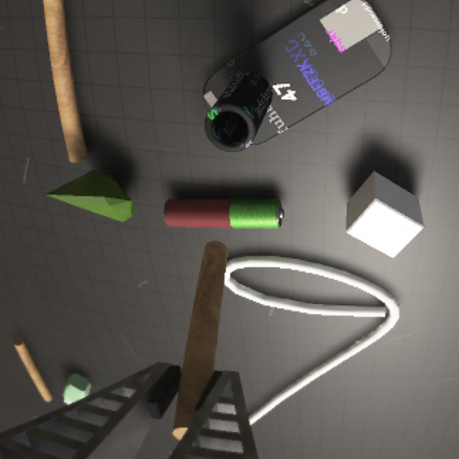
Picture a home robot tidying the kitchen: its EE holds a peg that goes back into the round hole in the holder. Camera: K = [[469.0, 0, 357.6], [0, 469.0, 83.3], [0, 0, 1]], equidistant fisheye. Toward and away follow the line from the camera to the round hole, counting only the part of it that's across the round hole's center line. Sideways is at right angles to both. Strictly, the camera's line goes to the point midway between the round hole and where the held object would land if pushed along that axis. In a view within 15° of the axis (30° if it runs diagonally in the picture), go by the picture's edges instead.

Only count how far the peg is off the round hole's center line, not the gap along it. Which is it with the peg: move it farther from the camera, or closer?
Move it closer to the camera, 41 mm.
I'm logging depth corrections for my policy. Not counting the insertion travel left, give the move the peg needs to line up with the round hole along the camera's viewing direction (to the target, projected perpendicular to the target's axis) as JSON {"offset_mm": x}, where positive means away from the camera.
{"offset_mm": -41}
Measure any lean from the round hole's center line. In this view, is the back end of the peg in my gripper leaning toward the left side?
No
